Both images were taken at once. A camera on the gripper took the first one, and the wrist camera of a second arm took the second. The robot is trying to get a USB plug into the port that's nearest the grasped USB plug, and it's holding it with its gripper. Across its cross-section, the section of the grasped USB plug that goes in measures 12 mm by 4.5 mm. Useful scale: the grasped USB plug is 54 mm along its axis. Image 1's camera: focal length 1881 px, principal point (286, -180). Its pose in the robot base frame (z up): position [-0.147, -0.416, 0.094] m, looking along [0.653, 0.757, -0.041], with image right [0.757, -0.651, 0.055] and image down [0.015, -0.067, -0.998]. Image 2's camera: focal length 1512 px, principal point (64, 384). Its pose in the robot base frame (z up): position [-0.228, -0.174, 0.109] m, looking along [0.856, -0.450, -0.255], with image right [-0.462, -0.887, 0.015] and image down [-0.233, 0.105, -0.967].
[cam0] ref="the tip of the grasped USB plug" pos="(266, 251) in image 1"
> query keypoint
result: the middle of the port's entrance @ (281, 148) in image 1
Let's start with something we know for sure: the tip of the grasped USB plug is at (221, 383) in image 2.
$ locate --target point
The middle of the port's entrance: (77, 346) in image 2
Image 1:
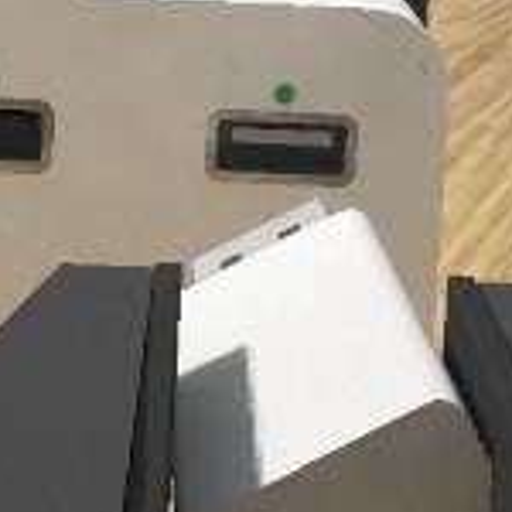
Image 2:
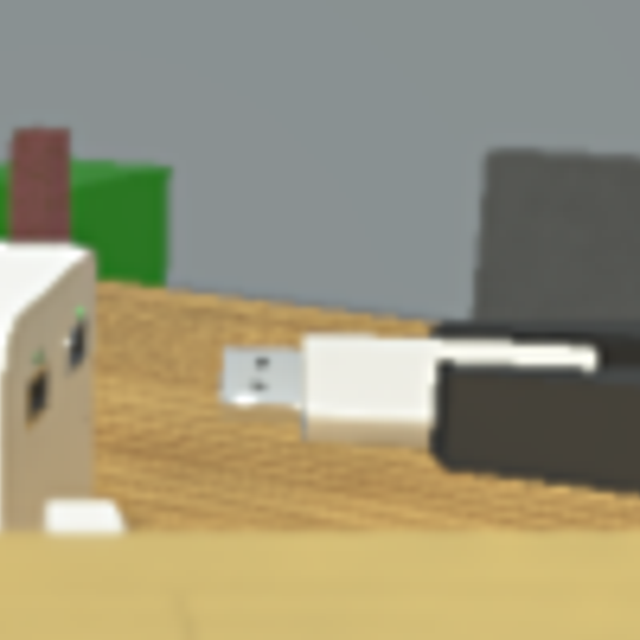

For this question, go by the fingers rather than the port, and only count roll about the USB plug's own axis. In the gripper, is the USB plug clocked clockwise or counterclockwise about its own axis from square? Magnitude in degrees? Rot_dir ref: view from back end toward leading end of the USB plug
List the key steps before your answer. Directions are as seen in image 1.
Across its leading end, its midline runs from (202, 284) to (331, 219)
Square in the fingers, that would run from (195, 249) to (338, 254)
So it's rolled about 29° counterclockwise
Answer: Counterclockwise, 29°
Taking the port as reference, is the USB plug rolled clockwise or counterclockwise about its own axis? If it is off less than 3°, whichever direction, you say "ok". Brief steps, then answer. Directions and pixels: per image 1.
Across its leading end, its midline runs from (202, 284) to (331, 219)
Matched to the port, that would run from (195, 249) to (338, 254)
So it's rolled about 29° counterclockwise
Answer: Counterclockwise
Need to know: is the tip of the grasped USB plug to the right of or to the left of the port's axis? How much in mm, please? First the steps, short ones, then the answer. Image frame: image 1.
Leading end at (266, 251), port at (281, 148)
Gap along the axis ≈ 22.5 mm
Pushed straight in, it lands at (261, 187)
Its miss has a component of 20.5 px left
Scale that way ≈ 10.45 px/mm
Offset = 20.5 / 10.45 = 2.0 mm
Answer: Left, 2.0 mm
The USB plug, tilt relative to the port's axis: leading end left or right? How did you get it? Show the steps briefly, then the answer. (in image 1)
Leading end at (266, 251)
50 mm back along its center line: (332, 491)
If it were straight, that would be at (289, 489)
The difference has a component of 43.6 px right
At about 17.46 px/mm, that's 43.6 / 17.46 = 2.5 mm
Its back end leans asin(2.5 / 50) = 3° that way, so its leading end points left
Answer: Left
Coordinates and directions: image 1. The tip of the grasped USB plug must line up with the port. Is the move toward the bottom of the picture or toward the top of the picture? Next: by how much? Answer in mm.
Up, 3.8 mm
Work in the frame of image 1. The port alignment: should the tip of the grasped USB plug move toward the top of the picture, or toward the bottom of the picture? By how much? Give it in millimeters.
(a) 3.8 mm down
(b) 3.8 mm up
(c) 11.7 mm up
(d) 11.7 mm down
b
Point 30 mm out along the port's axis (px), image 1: (293, 229)
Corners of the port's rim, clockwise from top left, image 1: (217, 119), (347, 125), (344, 176), (215, 170)
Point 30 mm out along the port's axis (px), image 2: (273, 358)
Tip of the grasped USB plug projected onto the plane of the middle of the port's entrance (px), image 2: (74, 374)
